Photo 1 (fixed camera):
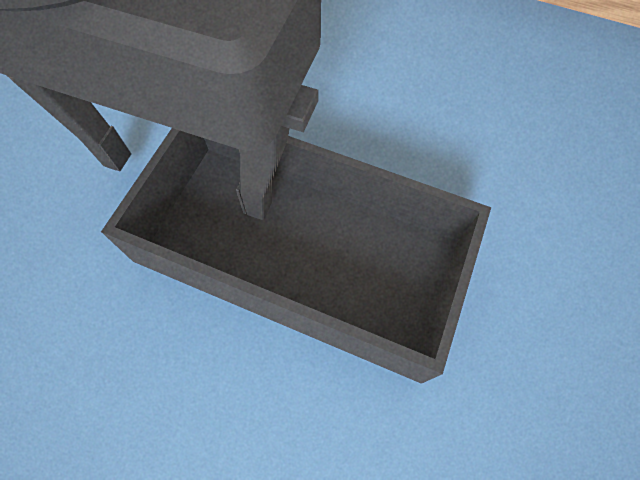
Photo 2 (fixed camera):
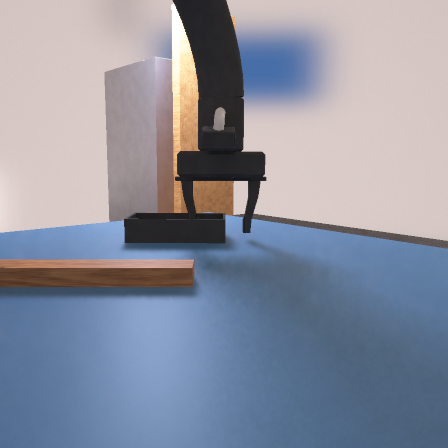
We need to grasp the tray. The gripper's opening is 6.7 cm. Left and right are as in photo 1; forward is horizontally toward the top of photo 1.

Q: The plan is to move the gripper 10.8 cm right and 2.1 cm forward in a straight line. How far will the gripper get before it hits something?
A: About 3.1 cm
